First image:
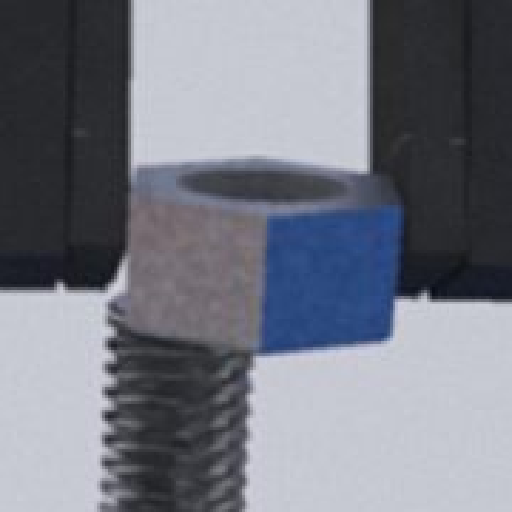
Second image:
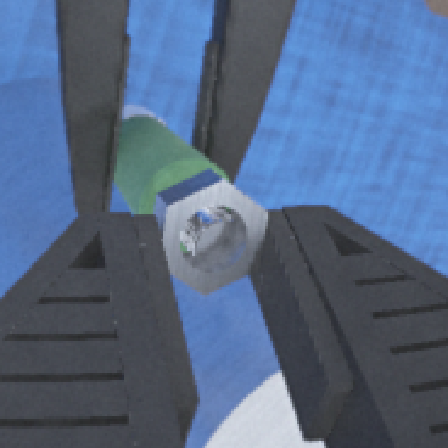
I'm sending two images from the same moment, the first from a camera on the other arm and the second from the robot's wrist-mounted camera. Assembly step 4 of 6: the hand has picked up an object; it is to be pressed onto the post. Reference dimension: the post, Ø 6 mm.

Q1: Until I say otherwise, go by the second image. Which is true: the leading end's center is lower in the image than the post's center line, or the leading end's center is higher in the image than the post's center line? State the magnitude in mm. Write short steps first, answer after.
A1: Leading end at [200, 223], post at [223, 247]
Gap along the axis ≈ 0.2 mm
Pushed straight on, it lands at [199, 222]
Its miss has a component of 26.1 px up in the image
Scale that way ≈ 9.79 px/mm
Offset = 26.1 / 9.79 = 2.7 mm
Answer: Higher, 2.7 mm
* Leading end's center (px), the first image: [255, 319]
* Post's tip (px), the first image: [181, 303]
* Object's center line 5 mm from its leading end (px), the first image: [263, 187]
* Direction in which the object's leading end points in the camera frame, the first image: [-0.02, 0.96, 0.27]
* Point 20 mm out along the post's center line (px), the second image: [294, 330]
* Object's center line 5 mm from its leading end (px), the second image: [213, 239]
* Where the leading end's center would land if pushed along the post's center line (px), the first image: [255, 323]
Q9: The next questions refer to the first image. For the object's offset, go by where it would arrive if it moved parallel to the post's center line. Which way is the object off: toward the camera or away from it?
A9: Toward the camera, 2.4 mm.
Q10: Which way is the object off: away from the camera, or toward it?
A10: toward
